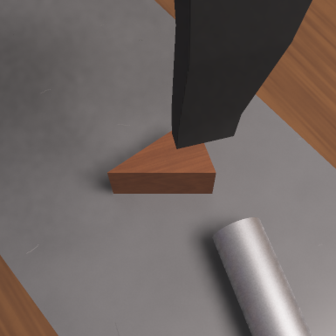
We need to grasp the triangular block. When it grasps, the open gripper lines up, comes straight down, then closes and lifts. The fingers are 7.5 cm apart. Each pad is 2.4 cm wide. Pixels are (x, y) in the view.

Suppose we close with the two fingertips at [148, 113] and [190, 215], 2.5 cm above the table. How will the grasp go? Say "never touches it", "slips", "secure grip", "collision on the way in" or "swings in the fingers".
secure grip
